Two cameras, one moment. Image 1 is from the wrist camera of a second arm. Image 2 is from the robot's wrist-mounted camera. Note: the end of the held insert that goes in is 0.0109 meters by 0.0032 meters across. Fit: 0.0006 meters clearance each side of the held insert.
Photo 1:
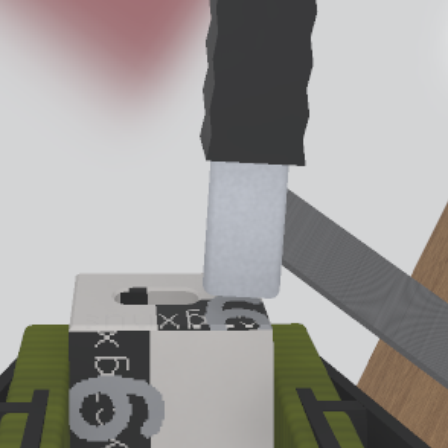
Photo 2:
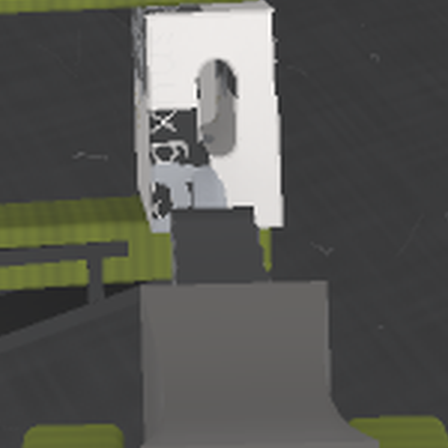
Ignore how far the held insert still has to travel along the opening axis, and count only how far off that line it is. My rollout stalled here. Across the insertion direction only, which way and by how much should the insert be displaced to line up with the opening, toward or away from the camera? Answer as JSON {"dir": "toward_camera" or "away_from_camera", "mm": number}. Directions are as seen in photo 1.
{"dir": "away_from_camera", "mm": 1.1}
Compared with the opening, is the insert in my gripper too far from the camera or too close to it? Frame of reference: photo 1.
It's too close to the camera.
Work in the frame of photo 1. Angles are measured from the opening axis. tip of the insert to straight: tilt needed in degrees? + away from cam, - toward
-4°
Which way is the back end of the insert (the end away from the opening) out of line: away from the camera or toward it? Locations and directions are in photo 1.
Toward it
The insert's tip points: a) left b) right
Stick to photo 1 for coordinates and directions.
a
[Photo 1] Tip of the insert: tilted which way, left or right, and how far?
4° to the left
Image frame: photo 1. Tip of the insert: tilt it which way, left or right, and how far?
4° to the right
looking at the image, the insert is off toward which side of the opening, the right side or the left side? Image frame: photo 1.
the right side
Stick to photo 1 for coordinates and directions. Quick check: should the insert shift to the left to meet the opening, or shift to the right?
It should shift to the left.
